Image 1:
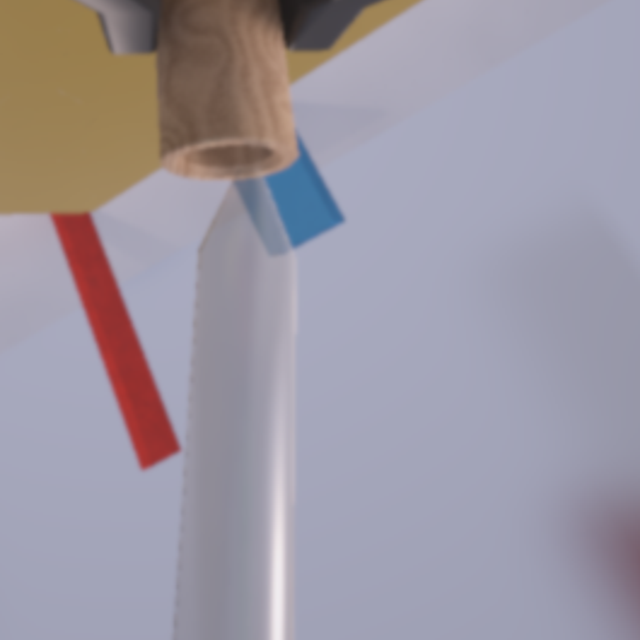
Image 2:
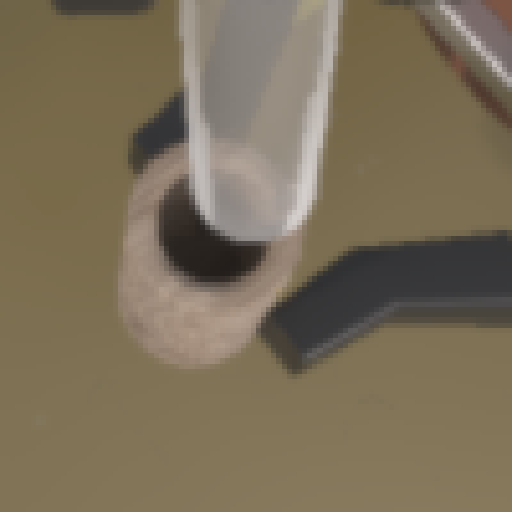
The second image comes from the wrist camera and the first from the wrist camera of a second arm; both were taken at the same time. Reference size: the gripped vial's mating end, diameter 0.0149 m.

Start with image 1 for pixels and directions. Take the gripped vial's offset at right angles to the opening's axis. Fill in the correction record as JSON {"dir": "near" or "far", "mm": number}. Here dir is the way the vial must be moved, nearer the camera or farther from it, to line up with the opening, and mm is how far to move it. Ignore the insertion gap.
{"dir": "far", "mm": 3}

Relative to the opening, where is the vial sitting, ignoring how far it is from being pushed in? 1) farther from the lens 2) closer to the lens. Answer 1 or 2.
2

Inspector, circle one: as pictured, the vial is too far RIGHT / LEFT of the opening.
Right

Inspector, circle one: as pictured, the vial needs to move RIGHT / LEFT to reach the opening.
Left

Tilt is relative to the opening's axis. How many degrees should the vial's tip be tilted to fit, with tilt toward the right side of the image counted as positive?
-7°
